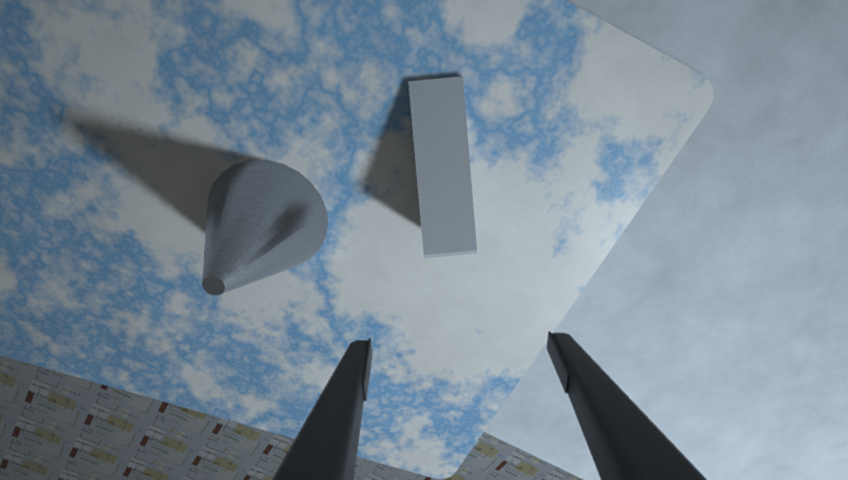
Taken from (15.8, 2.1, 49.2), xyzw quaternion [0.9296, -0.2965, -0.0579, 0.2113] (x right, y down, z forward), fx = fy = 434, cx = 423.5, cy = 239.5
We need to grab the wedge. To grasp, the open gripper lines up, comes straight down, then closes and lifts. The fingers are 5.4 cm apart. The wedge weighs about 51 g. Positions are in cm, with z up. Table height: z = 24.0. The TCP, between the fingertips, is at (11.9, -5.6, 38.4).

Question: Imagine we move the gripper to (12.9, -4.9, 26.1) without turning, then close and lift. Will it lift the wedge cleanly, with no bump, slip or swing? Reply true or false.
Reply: true

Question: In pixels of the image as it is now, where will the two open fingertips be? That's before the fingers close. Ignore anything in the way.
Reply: (399, 184) and (496, 180)

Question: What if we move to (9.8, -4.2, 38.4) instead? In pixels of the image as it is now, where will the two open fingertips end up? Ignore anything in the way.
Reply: (289, 348) and (465, 341)

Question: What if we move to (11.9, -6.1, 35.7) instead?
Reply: (386, 307) and (533, 302)

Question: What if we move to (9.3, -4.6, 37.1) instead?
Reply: (297, 336) and (455, 330)

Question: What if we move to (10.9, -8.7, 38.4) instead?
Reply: (405, 417) and (565, 411)

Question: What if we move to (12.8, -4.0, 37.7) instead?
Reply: (366, 281) and (543, 275)

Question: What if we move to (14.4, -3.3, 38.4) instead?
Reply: (392, 248) and (589, 240)

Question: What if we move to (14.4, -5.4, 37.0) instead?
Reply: (432, 276) and (599, 270)
